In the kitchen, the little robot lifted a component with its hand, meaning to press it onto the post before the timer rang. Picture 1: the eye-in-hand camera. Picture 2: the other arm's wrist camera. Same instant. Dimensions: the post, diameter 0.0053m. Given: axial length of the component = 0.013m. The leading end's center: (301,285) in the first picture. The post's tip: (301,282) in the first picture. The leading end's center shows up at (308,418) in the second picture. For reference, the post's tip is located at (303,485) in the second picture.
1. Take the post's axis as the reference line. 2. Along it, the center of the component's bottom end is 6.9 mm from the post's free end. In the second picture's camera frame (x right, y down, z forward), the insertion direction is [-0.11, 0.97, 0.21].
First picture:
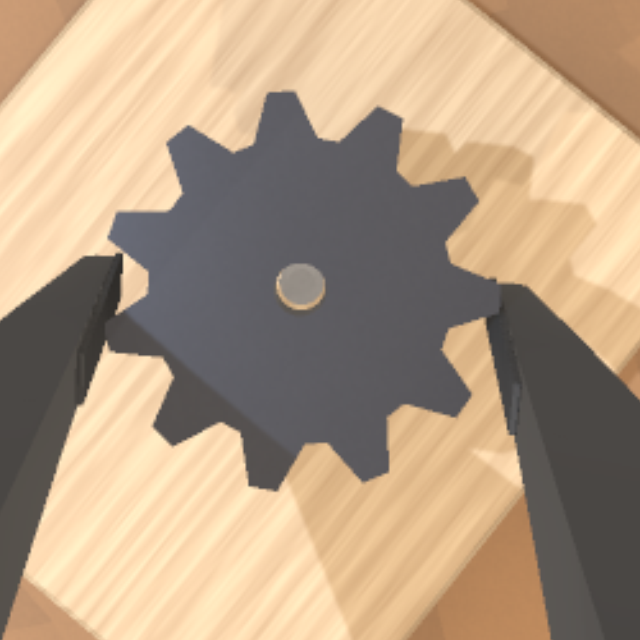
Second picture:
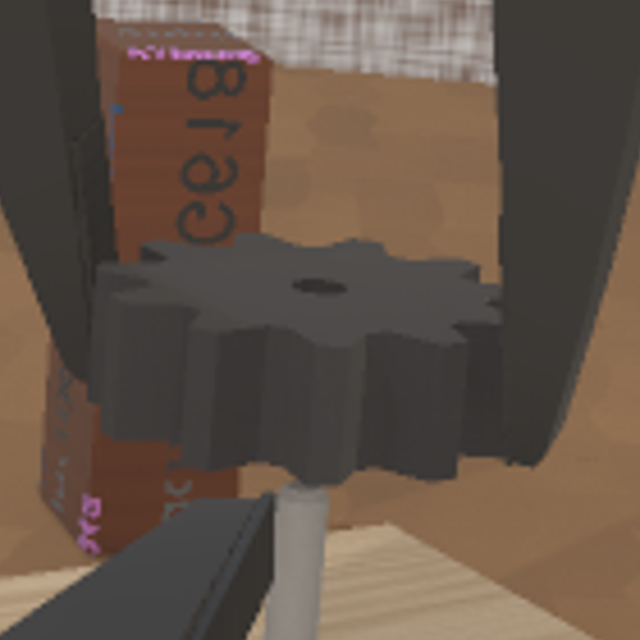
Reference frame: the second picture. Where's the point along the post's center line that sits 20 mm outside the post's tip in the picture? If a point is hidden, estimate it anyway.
(319,287)
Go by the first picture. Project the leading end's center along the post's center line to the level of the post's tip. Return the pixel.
(301,282)
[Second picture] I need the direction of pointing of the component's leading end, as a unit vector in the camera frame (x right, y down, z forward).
[-0.11, 0.97, 0.21]
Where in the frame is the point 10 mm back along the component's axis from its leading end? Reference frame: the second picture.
(317,318)
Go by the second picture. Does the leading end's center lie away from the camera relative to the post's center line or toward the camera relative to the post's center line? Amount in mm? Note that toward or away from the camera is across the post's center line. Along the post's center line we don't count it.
0 mm
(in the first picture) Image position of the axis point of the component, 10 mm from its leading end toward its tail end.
(300,288)
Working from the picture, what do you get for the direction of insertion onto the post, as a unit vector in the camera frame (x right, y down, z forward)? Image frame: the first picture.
[0.00, 0.07, 1.00]
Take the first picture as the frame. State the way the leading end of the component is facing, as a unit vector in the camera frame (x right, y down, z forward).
[0.00, 0.08, 1.00]
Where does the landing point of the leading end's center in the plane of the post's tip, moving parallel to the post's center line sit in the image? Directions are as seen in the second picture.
(303,485)
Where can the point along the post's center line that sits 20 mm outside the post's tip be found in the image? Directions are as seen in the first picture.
(300,290)
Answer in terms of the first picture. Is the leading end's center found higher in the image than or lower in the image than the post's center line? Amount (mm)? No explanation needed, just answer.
0 mm
